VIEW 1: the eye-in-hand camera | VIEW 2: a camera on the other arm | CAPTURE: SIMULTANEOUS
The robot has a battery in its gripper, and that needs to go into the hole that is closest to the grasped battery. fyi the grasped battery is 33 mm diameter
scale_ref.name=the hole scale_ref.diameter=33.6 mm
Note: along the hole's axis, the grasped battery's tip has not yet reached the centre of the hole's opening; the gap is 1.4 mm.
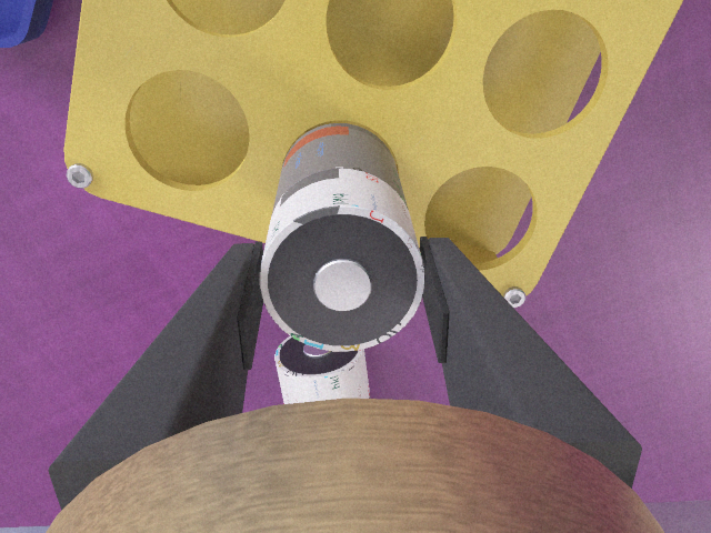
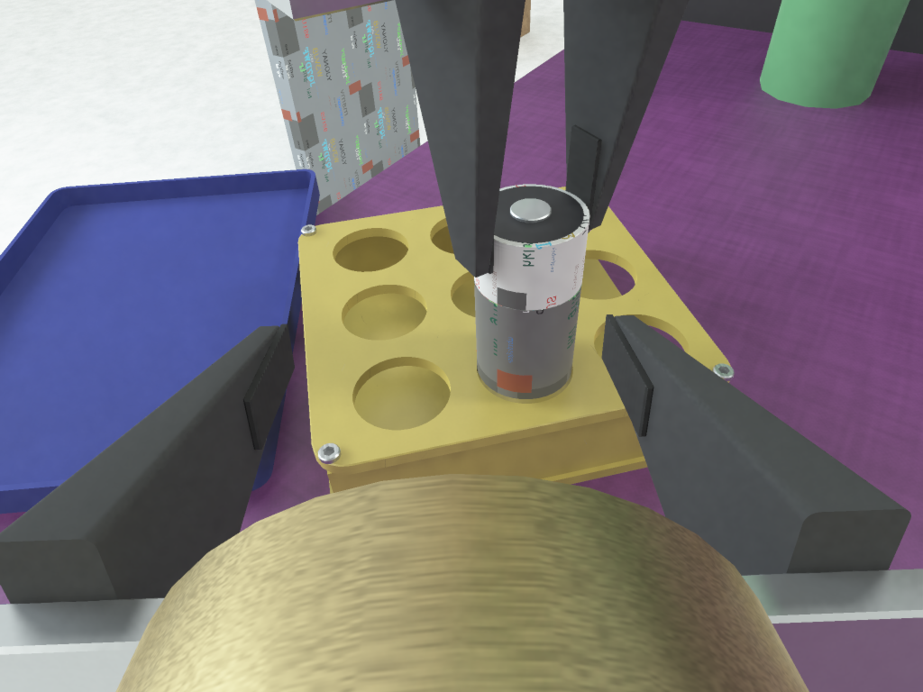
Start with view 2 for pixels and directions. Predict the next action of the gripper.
It's lined up and straight, so push it straight in.

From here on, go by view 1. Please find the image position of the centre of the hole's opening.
(340, 178)

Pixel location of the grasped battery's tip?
(339, 180)

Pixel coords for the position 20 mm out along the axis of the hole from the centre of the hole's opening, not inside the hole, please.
(341, 204)

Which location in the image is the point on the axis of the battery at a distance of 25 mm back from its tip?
(340, 214)

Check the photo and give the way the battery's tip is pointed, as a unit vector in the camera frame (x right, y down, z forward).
[-0.03, -0.46, 0.89]

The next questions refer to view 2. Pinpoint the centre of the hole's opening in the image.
(524, 367)

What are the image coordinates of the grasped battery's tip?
(524, 364)

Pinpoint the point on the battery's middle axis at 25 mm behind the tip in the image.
(526, 310)

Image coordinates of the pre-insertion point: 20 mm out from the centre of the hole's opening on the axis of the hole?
(526, 324)

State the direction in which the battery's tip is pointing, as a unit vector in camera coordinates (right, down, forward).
[0.04, 0.72, 0.69]

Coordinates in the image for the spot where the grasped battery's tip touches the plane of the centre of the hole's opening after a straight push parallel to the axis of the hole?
(524, 367)

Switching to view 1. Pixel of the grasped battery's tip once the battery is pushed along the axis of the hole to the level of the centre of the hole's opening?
(339, 178)

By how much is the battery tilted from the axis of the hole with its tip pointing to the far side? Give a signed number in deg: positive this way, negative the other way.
0
